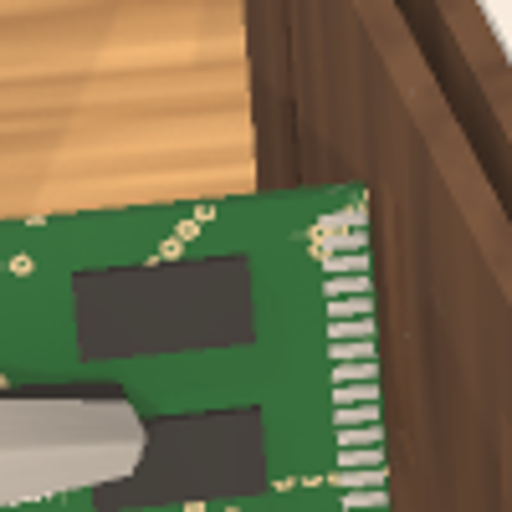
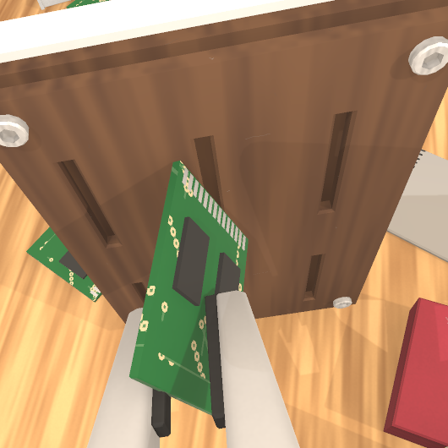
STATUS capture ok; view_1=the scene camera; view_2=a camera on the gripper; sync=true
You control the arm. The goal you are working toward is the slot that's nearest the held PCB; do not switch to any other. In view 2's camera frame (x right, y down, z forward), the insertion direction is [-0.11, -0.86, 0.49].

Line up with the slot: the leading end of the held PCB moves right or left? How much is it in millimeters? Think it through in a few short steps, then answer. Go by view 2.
Leading end at (214, 204), slot at (211, 190)
Gap along the axis ≈ 1.8 mm
Pushed straight in, it lands at (213, 197)
Its miss has a component of 1.3 px right
Scale that way ≈ 4.79 px/mm
Offset = 1.3 / 4.79 = 0.3 mm
Answer: 0.3 mm left
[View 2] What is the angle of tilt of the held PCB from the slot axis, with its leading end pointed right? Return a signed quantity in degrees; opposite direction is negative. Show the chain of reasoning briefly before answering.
Leading end at (214, 204)
30 mm back along its center line: (194, 342)
If it were straight, that would be at (235, 342)
The difference has a component of 40.8 px left
At about 5.57 px/mm, that's 40.8 / 5.57 = 7.3 mm
Its back end leans asin(7.3 / 30) = 14° that way, so its leading end points right
Answer: 14
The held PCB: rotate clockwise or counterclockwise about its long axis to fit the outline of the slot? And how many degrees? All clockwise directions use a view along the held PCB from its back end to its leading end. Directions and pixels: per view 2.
22° clockwise
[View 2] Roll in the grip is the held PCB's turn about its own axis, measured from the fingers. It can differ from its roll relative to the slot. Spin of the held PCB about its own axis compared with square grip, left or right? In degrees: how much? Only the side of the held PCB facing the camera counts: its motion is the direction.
18° left
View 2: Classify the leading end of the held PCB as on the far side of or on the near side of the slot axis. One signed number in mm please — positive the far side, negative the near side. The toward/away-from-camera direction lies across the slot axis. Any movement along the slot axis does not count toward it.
2.4
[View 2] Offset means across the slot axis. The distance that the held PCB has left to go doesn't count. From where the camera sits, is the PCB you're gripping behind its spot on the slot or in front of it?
Behind
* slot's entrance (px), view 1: (398, 324)
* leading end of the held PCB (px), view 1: (379, 351)
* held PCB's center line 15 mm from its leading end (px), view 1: (194, 371)
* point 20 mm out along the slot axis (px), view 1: (165, 398)
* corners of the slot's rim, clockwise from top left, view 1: (384, 184), (398, 211), (411, 457), (398, 431)
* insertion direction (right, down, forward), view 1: [0.92, -0.30, 0.26]
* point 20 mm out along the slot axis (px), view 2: (224, 277)
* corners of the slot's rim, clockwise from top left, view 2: (194, 141), (210, 138), (224, 228), (212, 230)
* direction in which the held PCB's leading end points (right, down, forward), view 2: [0.14, -0.87, 0.48]
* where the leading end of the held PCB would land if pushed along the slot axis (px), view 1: (400, 344)
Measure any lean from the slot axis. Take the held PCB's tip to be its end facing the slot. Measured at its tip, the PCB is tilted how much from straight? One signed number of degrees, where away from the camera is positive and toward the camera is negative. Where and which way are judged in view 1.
-8°
